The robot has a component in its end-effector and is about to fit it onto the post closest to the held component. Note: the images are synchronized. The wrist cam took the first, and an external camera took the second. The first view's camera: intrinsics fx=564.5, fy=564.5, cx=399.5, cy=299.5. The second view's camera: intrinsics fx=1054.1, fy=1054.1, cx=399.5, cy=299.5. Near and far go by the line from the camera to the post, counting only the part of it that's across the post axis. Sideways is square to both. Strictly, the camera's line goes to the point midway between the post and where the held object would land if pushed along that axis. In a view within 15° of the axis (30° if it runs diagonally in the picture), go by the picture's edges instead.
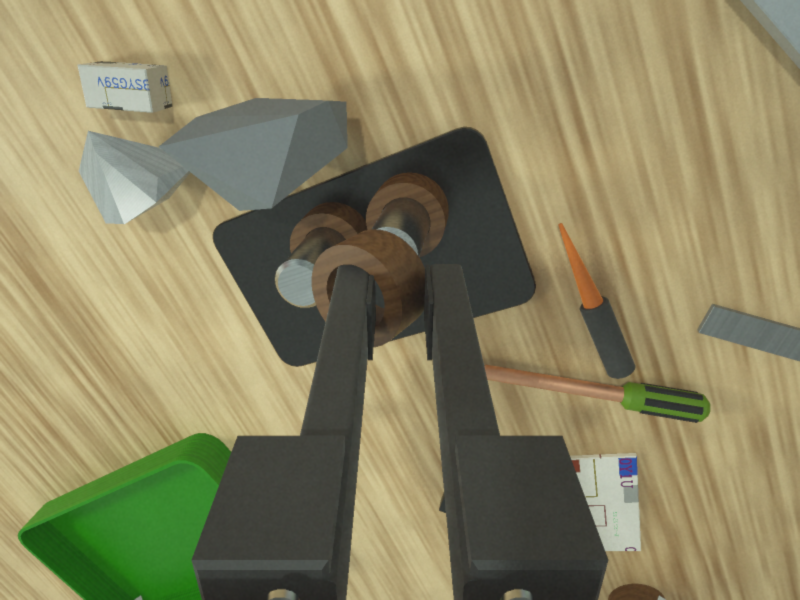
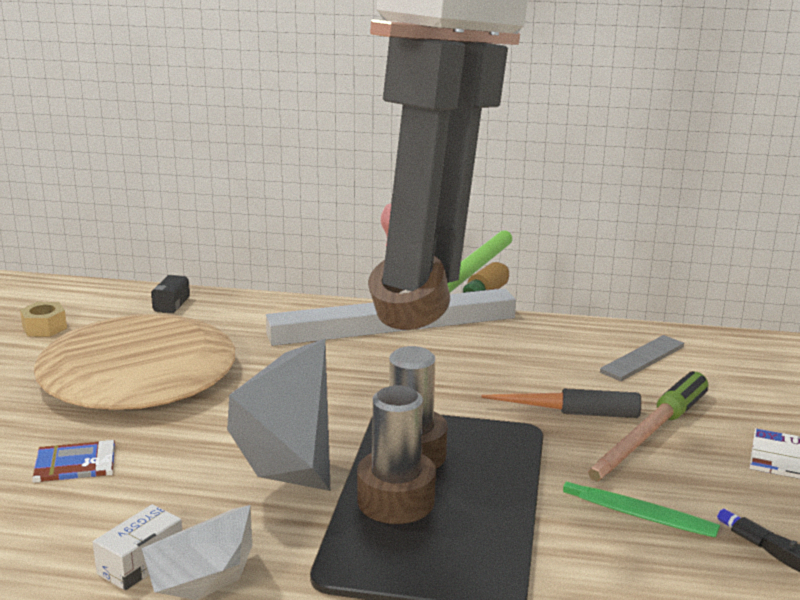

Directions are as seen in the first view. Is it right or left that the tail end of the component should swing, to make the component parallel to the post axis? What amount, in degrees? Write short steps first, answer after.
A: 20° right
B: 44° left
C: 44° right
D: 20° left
Leading end at (384, 278)
10 mm back along its center line: (368, 289)
If it were straight, that would be at (378, 291)
The difference has a component of 9.9 px left
At about 2.87 px/mm, that's 9.9 / 2.87 = 3.4 mm
Its tail end leans asin(3.4 / 10) = 20° that way, so its leading end points right
Final answer: A
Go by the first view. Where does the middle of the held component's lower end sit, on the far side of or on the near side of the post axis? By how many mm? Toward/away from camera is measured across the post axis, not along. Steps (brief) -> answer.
The first view: leading end at (384, 278), post at (388, 256)
The second view: leading end at (413, 303), post at (412, 354)
Let g be the gap along the axis, d the offset away from the first view's camera, and s the offset to the right in the first view
s ≈ 2.1 mm
In the first view it looks 8.2 mm out along the axis: 0.43 g + 0.9 d - 0.01 s = 8.2
In the second view it looks 25.1 mm out along the axis: 0.89 g - 0.37 d + 0.26 s = 25.1
Solving: g = 26.2 mm, d = -3.4 mm
Final answer: 3.4 mm to the near side
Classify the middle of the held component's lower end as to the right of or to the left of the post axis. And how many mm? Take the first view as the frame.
2.1 mm right
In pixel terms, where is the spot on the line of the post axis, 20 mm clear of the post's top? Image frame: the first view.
(378, 276)
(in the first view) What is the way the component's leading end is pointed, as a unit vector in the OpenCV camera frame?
[0.52, -0.38, 0.76]
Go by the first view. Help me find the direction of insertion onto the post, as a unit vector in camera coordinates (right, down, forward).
[0.17, -0.46, 0.87]
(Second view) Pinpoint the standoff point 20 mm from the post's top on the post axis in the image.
(413, 318)
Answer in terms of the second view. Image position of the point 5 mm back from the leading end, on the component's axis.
(411, 296)
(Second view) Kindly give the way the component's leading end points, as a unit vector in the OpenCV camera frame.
[0.21, 0.73, 0.65]
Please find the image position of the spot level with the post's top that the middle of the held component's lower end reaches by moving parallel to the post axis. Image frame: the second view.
(412, 350)
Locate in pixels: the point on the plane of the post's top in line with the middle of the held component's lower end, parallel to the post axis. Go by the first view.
(396, 251)
